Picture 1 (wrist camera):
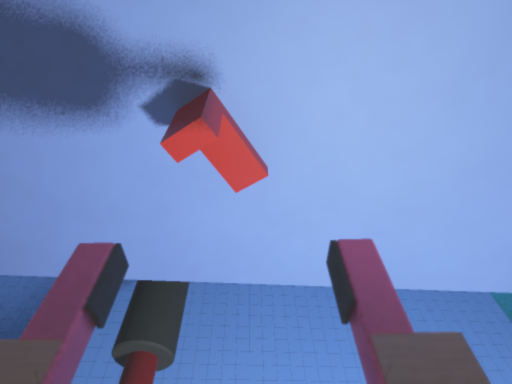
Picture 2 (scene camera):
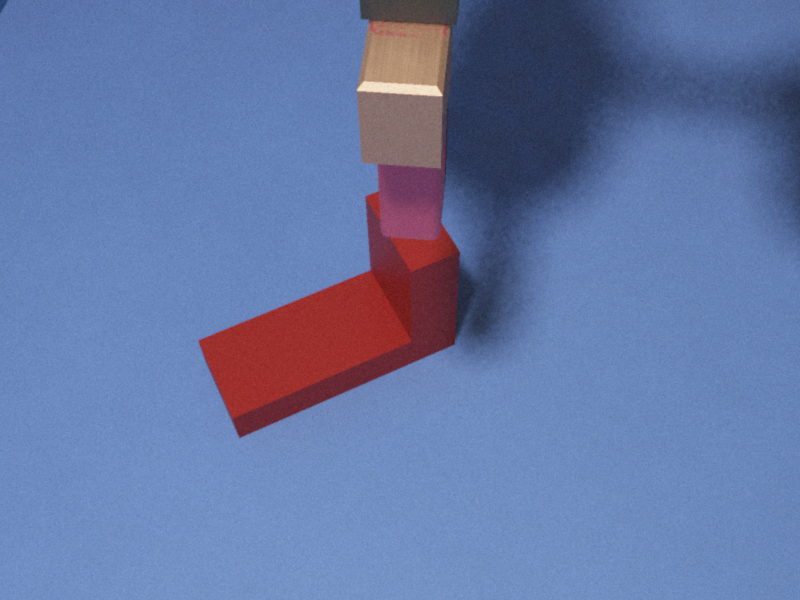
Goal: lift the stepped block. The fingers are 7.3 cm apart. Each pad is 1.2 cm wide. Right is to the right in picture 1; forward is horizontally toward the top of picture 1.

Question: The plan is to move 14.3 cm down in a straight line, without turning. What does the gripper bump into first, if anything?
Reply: The stepped block
